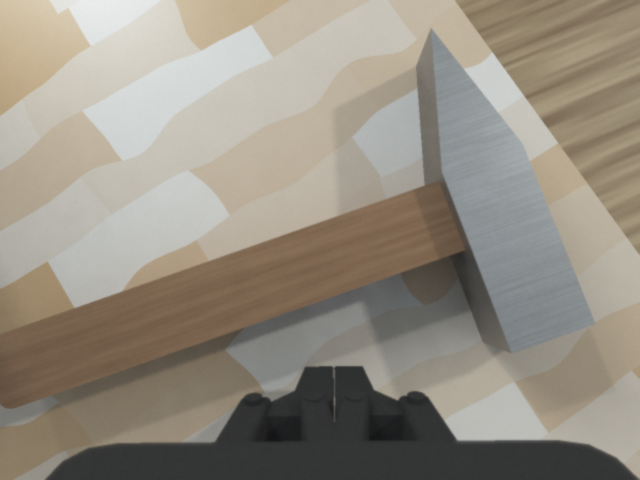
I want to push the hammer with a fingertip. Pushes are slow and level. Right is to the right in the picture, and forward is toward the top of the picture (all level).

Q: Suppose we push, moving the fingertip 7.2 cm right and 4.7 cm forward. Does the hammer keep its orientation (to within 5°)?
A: No
